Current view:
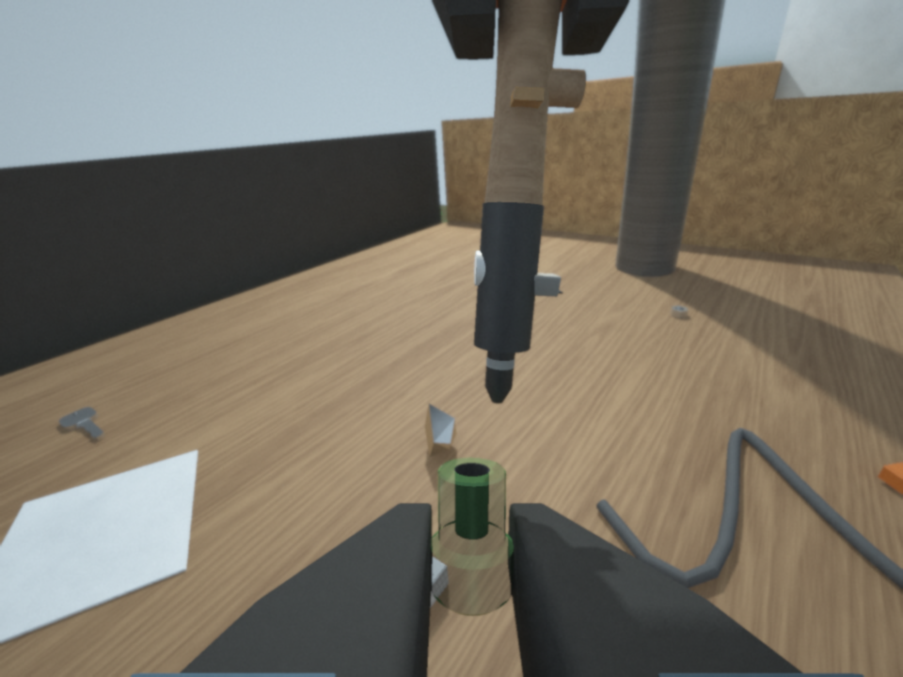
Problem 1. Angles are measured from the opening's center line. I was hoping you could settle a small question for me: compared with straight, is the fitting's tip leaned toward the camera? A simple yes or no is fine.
No

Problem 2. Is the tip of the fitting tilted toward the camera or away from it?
away

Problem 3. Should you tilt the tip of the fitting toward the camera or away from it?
toward

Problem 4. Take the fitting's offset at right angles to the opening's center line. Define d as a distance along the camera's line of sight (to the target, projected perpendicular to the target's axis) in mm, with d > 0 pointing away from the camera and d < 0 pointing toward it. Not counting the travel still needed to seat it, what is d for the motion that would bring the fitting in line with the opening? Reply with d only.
-8.9

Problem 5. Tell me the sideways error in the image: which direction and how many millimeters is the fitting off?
Right, 4.8 mm

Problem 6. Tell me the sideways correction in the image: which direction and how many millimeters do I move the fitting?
Left, 4.8 mm

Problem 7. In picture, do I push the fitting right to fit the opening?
No

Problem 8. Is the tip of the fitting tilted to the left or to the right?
The tip is tilted to the left.

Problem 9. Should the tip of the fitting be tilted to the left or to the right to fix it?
The tip should be tilted to the right.
